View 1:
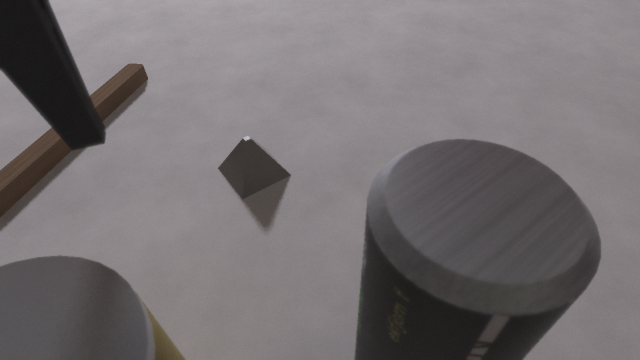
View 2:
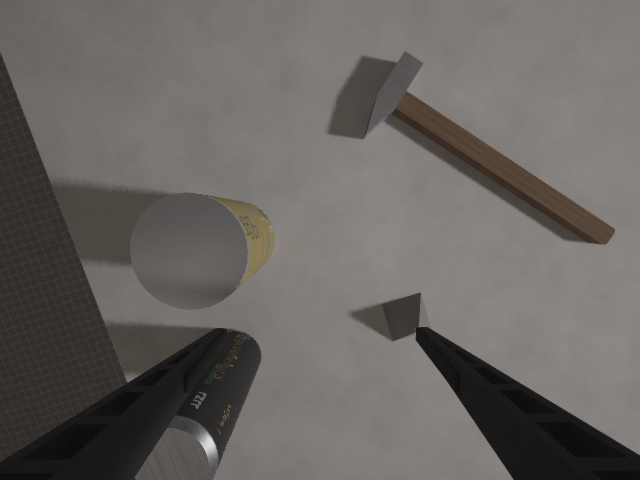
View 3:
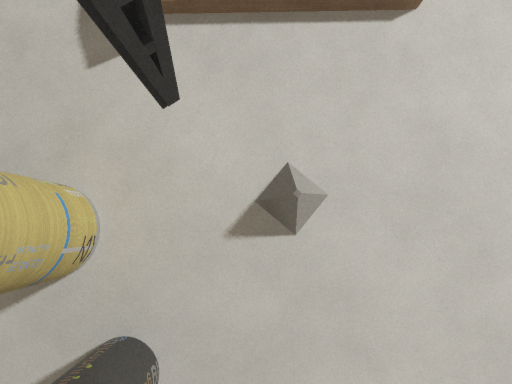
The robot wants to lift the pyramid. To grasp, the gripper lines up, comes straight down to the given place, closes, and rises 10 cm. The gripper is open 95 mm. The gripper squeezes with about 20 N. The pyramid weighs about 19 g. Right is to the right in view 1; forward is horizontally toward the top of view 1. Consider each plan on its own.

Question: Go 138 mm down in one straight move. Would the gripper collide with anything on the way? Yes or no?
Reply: Yes

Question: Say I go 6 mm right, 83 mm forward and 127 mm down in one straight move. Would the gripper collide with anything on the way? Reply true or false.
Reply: false
